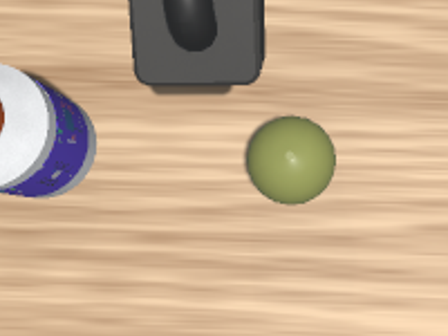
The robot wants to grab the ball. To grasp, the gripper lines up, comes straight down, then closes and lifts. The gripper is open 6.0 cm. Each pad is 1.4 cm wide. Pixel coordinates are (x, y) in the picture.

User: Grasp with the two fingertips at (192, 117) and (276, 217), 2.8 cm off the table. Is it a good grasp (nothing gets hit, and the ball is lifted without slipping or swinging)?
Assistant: No.
